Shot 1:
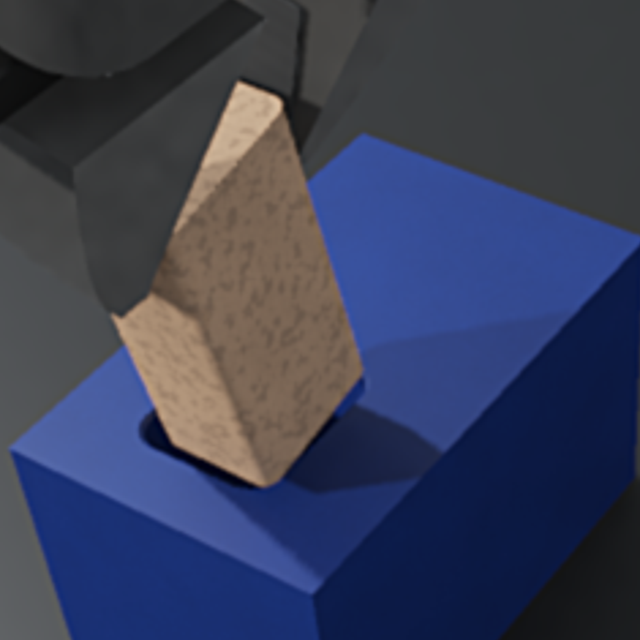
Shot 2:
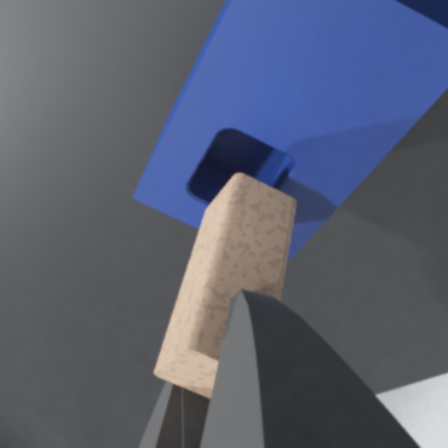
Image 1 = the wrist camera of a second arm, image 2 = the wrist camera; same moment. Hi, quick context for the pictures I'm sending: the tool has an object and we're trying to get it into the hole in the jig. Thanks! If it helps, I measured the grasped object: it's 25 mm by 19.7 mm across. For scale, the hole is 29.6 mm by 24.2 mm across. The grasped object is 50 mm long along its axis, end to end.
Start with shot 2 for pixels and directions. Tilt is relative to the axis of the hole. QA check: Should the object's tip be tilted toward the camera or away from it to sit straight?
The tip should be tilted 11° away from the camera.
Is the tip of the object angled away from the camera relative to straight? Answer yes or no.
no
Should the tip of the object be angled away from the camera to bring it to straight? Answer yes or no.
yes
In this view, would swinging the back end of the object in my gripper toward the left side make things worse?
Yes
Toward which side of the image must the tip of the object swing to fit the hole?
Left
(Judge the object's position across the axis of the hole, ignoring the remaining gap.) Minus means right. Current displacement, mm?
-4.4 mm
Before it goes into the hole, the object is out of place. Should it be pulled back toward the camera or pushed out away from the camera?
Pulled back
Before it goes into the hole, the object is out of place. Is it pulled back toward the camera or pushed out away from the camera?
Pushed out
